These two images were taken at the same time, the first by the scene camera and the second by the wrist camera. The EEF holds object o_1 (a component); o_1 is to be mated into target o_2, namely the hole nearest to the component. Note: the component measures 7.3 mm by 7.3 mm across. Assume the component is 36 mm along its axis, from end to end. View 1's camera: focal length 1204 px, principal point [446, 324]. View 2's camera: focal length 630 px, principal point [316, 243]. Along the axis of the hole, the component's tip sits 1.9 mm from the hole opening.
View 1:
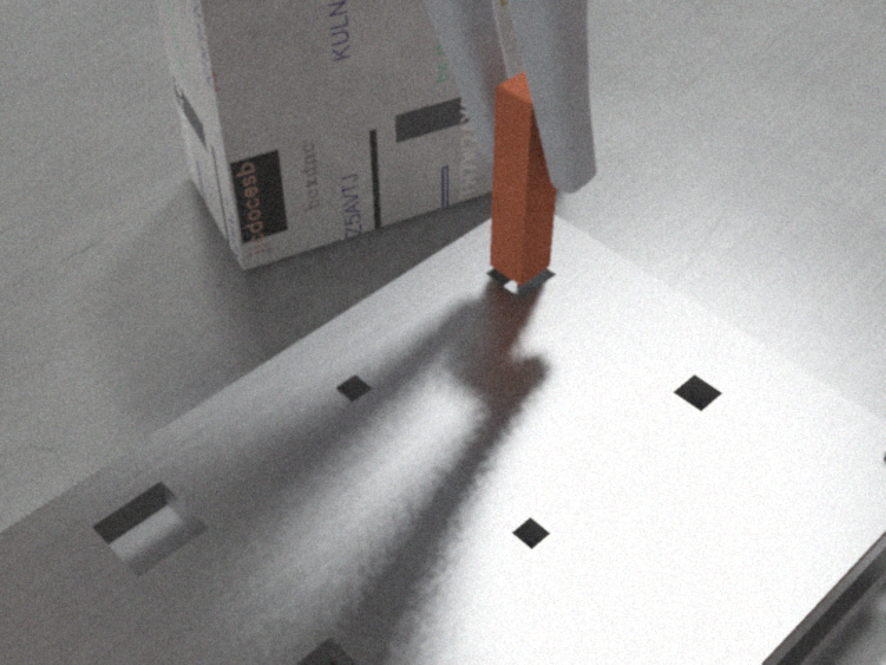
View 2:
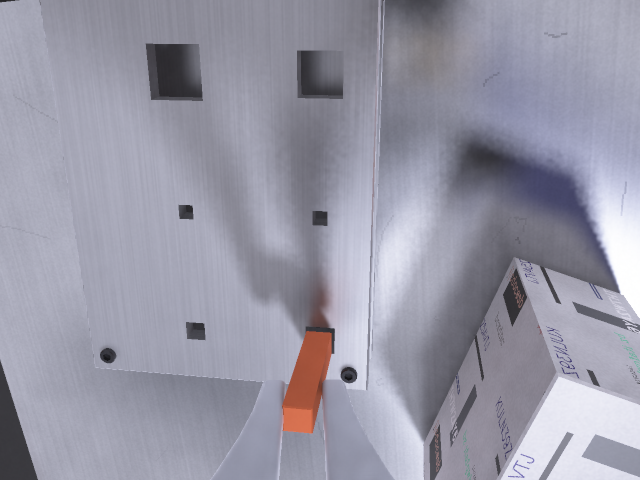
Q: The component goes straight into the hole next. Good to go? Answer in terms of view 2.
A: Yes. It's lined up and straight, so push it straight in.
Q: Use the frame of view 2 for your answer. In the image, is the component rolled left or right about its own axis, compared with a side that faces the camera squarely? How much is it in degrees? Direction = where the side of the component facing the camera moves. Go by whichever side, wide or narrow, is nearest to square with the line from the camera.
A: 14° left
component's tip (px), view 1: [519, 266]
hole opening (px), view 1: [521, 273]
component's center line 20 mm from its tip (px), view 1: [525, 172]
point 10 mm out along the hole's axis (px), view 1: [523, 229]
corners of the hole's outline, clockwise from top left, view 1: [486, 273], [520, 251], [555, 274], [521, 297]
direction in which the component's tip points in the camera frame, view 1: [0.00, 0.71, 0.71]
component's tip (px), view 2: [319, 342]
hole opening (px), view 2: [320, 340]
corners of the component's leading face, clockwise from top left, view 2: [306, 330], [331, 332], [331, 354], [306, 352]
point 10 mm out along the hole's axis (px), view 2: [314, 358]
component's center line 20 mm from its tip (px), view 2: [308, 381]
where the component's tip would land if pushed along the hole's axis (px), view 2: [320, 339]
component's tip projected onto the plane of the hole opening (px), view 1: [519, 275]
